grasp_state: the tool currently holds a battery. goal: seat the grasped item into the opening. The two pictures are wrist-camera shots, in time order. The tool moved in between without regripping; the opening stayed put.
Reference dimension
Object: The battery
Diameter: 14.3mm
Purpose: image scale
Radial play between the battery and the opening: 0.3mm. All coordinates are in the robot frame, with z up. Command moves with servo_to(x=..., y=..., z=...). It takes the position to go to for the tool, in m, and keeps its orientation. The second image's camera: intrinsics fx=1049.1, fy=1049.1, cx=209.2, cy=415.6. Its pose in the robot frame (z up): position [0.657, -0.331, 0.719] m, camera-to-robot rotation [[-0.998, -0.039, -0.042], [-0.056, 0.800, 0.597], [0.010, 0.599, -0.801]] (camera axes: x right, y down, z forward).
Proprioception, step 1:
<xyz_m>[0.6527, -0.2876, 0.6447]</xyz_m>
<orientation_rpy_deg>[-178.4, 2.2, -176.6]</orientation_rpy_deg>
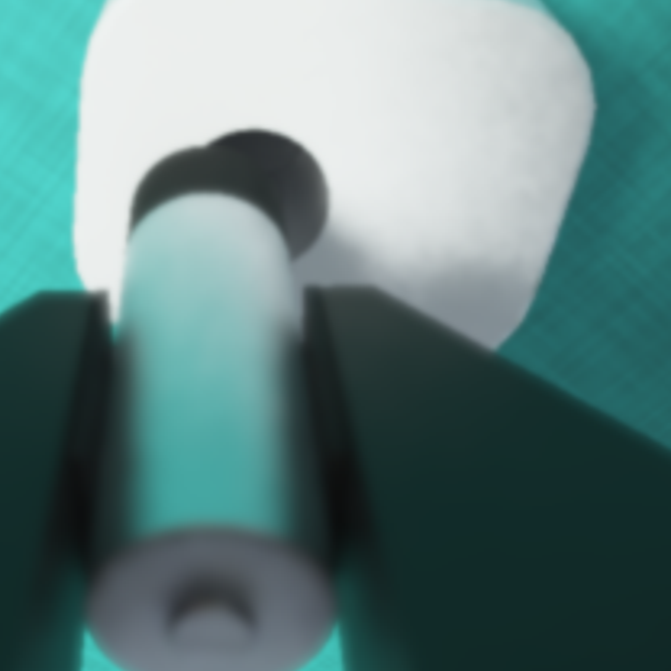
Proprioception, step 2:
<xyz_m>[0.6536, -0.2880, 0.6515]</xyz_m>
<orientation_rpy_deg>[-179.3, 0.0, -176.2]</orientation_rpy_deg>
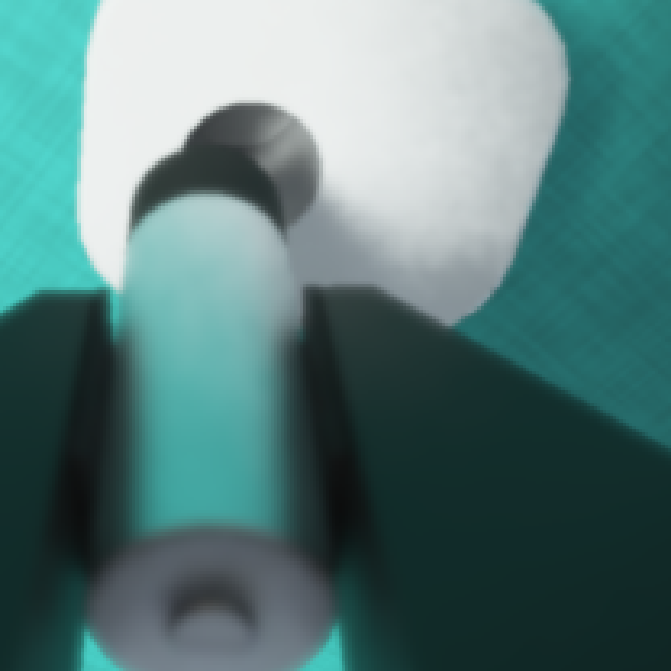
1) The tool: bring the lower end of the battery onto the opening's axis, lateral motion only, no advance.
servo_to(x=0.6492, y=-0.2884, z=0.6515)
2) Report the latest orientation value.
[-179.3, 0.0, -176.2]
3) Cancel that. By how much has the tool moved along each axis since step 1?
[0.0009, -0.0004, 0.0068]
